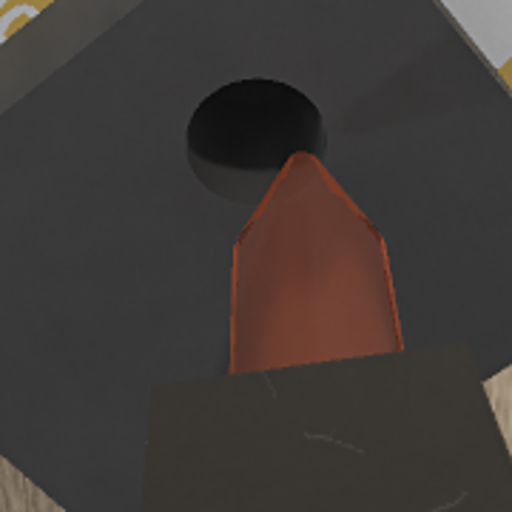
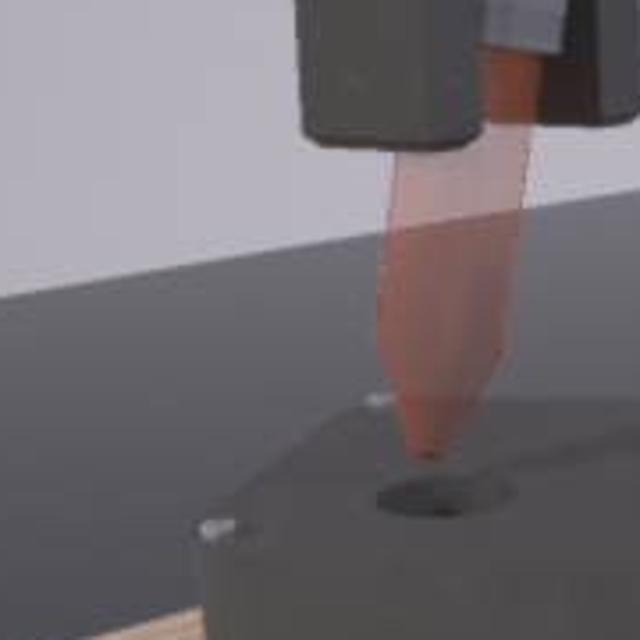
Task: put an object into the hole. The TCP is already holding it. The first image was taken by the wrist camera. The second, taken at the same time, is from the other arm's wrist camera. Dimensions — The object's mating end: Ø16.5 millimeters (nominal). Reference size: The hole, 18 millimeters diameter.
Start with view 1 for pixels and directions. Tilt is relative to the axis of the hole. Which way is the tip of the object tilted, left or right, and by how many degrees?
Right, 4 degrees

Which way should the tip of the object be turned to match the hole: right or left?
Left

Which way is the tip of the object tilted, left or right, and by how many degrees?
Right, 4 degrees

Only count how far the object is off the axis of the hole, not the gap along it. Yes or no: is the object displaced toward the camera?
No

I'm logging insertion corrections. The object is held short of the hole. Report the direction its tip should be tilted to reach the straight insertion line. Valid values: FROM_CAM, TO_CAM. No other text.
FROM_CAM

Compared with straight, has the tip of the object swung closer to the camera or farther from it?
closer

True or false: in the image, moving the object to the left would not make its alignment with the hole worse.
True

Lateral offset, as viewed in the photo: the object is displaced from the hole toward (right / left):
Right
